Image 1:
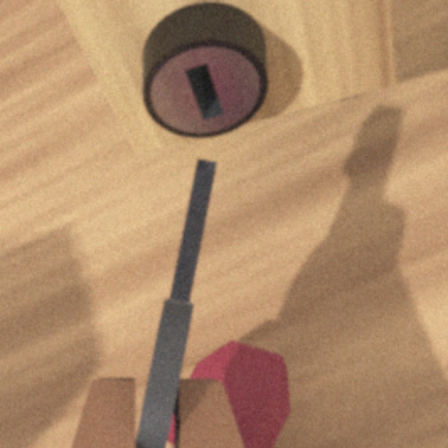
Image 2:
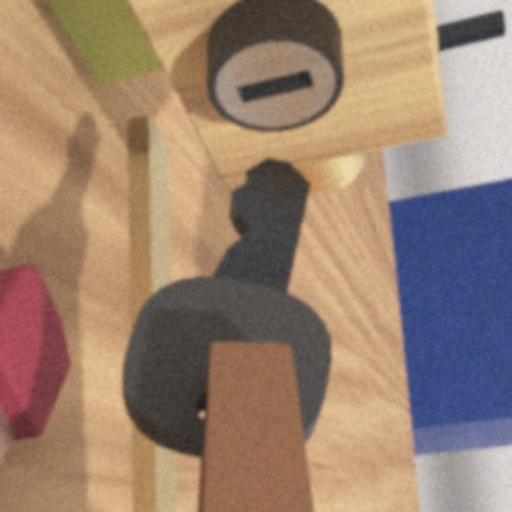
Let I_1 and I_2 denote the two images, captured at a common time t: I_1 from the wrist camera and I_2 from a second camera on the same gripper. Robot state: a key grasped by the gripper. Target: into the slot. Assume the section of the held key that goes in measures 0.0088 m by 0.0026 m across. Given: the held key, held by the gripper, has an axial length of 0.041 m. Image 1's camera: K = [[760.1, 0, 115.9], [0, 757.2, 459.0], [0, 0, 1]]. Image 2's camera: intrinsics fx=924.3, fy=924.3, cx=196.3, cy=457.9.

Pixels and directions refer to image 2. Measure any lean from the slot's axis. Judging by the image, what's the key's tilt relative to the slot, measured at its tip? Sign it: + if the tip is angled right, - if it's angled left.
11°
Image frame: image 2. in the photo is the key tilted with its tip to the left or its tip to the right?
right
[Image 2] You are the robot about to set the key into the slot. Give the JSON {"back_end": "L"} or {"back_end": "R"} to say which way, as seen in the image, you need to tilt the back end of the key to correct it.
{"back_end": "R"}
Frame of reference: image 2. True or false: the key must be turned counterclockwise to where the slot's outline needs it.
True
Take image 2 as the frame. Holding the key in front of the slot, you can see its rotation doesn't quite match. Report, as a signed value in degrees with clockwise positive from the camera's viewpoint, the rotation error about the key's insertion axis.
+22 degrees
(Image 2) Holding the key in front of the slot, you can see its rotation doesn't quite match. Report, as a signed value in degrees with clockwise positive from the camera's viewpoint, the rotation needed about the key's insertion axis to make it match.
-22 degrees
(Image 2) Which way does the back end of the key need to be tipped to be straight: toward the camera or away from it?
The back end needs to be tipped away from the camera.
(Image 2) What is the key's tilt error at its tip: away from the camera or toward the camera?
The tip is off by 13° away from the camera.
